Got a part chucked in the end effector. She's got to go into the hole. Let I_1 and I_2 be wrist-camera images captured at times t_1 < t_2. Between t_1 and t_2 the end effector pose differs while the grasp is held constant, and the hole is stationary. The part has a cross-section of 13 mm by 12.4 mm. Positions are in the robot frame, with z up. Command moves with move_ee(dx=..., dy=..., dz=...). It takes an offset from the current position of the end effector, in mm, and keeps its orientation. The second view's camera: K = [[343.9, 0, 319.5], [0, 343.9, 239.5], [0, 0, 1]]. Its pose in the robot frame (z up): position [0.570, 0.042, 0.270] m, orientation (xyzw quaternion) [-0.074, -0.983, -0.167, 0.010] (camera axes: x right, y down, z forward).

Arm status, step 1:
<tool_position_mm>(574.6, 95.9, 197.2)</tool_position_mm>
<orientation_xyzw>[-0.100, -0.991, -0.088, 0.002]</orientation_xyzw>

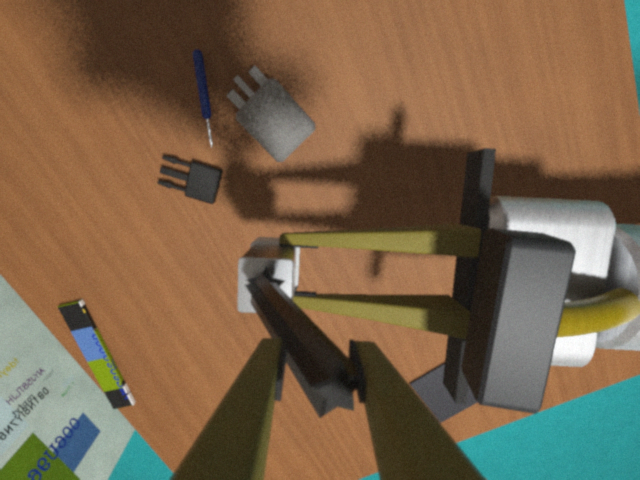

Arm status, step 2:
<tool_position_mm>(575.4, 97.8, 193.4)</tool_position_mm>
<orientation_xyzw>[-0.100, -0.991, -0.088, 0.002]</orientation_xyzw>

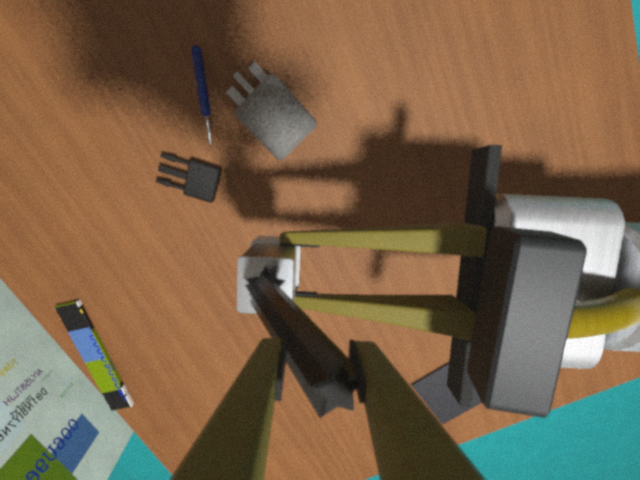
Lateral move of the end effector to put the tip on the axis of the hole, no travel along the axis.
move_ee(dx=-1.9, dy=-0.1, dz=0.0)

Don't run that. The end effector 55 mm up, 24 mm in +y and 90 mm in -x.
move_ee(dx=-90.0, dy=24.0, dz=55.0)

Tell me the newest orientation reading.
[-0.100, -0.991, -0.088, 0.002]
